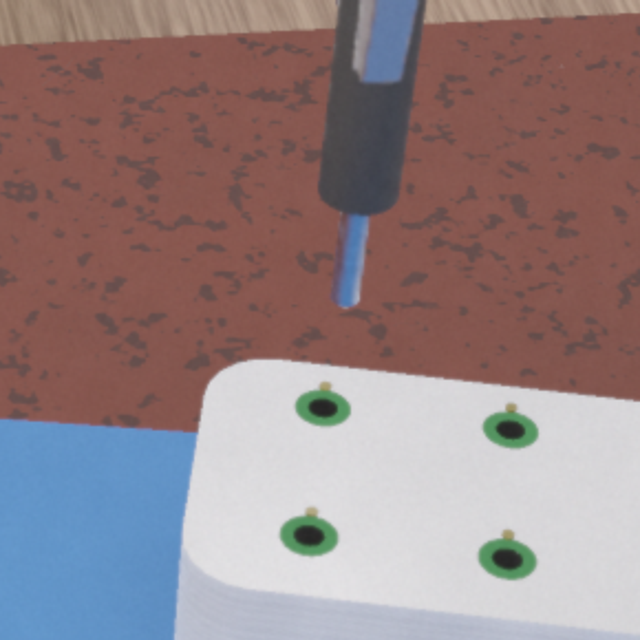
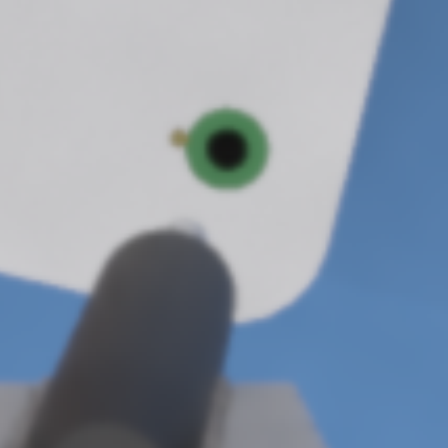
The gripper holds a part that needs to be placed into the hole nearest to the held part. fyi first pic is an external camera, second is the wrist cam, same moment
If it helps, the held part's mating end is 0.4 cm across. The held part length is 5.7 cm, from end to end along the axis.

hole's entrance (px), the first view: (309, 536)
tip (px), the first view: (344, 301)
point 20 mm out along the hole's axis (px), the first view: (322, 433)
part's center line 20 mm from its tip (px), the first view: (360, 178)
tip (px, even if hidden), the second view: (185, 239)
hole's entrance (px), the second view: (227, 149)
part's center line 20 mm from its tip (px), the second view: (163, 304)
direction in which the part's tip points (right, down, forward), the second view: [0.00, -0.23, 0.97]
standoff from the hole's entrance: 43 mm
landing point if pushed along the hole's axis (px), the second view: (217, 139)
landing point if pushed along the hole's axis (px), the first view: (314, 531)
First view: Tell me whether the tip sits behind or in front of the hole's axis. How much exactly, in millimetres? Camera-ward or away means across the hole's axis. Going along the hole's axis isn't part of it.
1 mm behind
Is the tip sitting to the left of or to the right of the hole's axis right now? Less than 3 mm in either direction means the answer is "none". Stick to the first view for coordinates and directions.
none
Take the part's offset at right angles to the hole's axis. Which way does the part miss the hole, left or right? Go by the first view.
right
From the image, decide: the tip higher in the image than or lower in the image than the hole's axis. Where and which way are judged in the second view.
higher
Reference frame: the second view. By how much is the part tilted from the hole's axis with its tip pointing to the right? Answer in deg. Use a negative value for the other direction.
0
